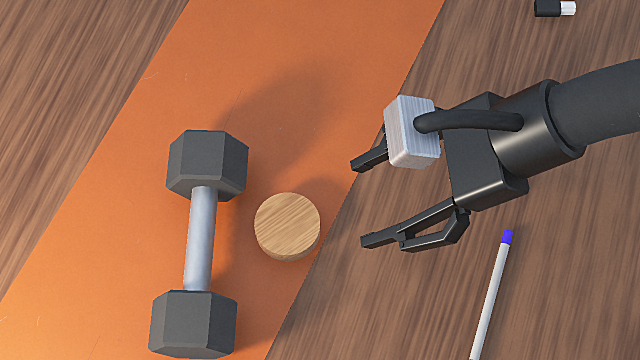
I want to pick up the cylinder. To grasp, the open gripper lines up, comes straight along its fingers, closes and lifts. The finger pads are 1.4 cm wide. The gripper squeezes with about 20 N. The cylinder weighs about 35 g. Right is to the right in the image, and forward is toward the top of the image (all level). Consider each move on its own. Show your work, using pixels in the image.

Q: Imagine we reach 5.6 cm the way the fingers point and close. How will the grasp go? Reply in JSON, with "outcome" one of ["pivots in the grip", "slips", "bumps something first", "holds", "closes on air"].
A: Open fingertips: (313, 191) and (320, 255)
Their height above the table: 1.0 cm
Way in: clear.
The fingers overlap it by 1.0 cm from their tips.
They meet a corner or a slope.
That's too steep for friction to hold.
Answer: {"outcome": "slips"}

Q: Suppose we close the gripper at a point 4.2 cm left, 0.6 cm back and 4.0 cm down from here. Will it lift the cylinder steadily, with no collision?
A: Open fingertips: (310, 194) and (317, 257)
Their height above the table: 1.0 cm
Way in: clear.
The fingers overlap it by 1.2 cm from their tips.
They meet a corner or a slope.
That's too steep for friction to hold.
Answer: No.

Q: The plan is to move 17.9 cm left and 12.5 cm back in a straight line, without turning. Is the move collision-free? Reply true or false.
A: Path of the gripper's tip: (360, 204) to (148, 346)
Height above the table: 4.9 cm to 4.9 cm
After 14.7 cm, a finger hits the dumbbell at (217, 333).
Answer: false

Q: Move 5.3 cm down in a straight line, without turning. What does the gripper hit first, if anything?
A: Path of the gripper's tip: (360, 204) to (358, 223)
Height above the table: 4.9 cm to -0.3 cm
After 4.5 cm, a finger hits the table at (359, 188).
Answer: The table
